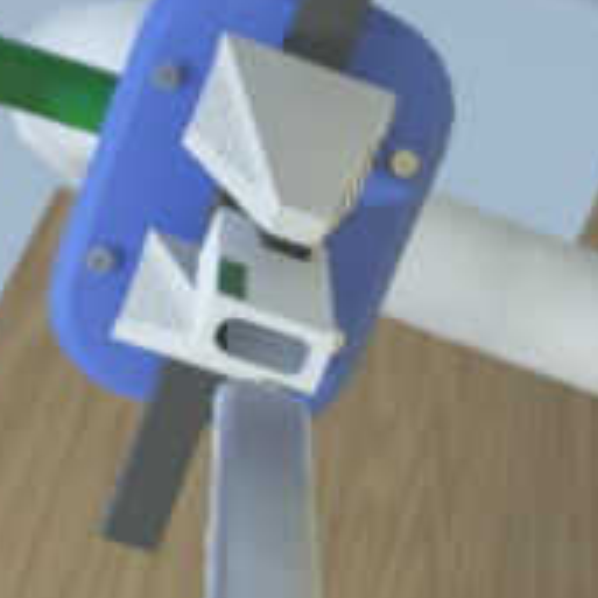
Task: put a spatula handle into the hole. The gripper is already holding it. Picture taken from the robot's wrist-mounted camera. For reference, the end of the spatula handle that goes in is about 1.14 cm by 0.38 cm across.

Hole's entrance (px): (263, 346)
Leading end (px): (262, 392)
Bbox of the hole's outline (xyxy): [213, 317, 312, 376]
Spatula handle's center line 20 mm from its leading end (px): (263, 468)
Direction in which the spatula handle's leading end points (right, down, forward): [-0.01, -0.58, 0.81]
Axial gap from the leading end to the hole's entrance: 18 mm
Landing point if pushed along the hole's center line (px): (262, 334)
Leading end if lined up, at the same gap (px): (263, 405)
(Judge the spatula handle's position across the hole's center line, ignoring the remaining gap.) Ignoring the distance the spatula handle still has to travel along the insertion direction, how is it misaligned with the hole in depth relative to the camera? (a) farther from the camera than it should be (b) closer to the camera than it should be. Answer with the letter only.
b
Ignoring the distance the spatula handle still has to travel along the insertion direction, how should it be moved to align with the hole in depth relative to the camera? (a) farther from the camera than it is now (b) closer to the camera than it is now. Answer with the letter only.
a
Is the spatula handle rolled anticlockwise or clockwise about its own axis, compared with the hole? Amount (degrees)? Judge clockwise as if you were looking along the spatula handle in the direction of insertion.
0 deg
